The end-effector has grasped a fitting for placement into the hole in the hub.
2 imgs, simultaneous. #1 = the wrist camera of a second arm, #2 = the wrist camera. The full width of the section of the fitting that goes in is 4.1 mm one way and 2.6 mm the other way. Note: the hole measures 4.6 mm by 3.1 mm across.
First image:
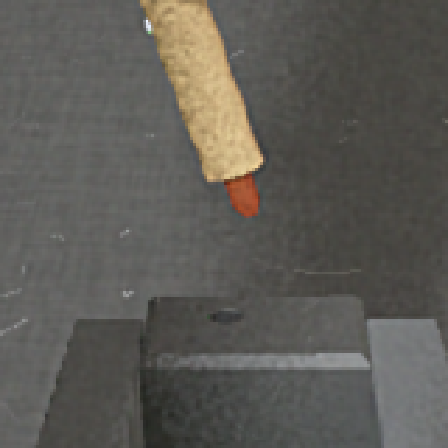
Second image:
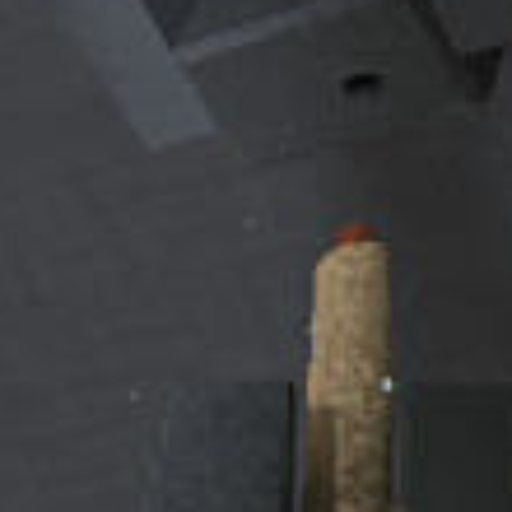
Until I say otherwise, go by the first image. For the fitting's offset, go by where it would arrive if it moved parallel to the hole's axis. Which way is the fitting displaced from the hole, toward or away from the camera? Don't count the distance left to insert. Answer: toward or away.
away

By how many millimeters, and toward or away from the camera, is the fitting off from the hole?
9.7 mm away from the camera.

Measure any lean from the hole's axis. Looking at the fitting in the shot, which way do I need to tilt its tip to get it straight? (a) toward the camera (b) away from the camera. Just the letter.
a

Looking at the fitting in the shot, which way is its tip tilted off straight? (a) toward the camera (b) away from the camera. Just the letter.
b

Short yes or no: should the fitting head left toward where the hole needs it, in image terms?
Yes

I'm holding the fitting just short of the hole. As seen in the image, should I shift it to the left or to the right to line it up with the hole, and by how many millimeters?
To the left, 3.6 mm

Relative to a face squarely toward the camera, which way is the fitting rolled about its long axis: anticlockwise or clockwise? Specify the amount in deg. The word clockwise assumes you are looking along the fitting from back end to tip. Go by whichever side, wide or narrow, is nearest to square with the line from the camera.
Unclear from this view: somewhere between 16° clockwise and 26° anticlockwise. A closer look or another angle would help.

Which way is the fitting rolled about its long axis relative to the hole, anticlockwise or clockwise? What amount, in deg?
Can't tell exactly from this view: somewhere between 8° clockwise and 23° anticlockwise. A closer look or another angle would help.
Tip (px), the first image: (250, 214)
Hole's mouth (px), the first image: (225, 316)
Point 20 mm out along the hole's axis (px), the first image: (223, 183)
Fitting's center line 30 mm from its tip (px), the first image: (180, 20)
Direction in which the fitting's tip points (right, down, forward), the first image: [0.28, 0.83, 0.47]
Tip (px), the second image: (354, 229)
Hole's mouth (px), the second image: (363, 88)
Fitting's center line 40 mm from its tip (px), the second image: (347, 468)
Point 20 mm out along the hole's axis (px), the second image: (310, 209)
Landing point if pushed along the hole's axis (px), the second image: (379, 166)
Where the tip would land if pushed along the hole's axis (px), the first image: (251, 280)
